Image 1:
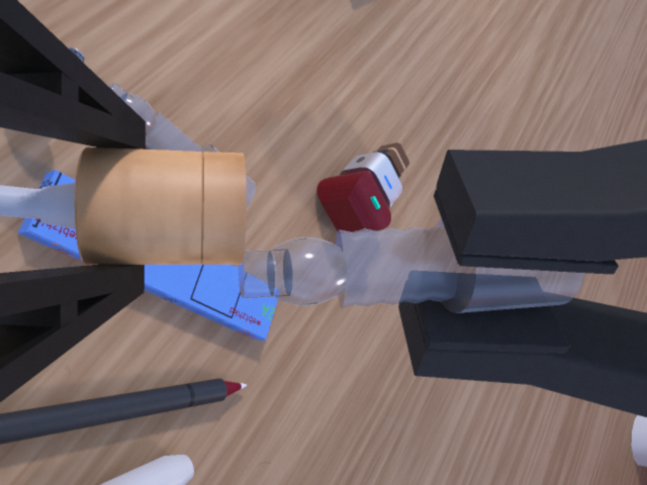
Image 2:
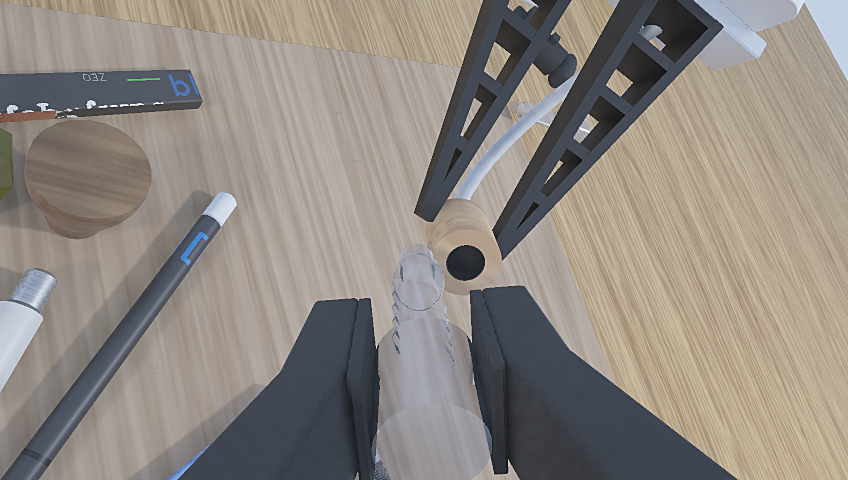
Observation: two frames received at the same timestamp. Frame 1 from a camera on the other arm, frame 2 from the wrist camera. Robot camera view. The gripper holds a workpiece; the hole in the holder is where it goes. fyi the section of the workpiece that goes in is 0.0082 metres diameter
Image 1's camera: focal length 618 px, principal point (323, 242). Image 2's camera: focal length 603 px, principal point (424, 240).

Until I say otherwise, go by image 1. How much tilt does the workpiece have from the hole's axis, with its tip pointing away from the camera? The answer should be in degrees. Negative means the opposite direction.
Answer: -3
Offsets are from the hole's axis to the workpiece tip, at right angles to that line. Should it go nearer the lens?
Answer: Yes
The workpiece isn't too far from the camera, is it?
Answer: Yes, it is.
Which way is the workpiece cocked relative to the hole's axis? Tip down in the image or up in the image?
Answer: Down
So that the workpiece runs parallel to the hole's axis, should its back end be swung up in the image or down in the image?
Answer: Down
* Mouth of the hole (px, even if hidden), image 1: (241, 209)
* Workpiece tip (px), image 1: (241, 275)
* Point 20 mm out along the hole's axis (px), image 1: (360, 211)
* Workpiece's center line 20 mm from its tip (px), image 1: (352, 268)
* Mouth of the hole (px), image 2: (465, 263)
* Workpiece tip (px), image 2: (416, 257)
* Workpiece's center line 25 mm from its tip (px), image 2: (421, 315)
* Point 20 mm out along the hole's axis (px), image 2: (475, 301)
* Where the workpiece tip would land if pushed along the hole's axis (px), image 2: (416, 256)
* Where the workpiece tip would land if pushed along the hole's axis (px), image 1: (238, 275)
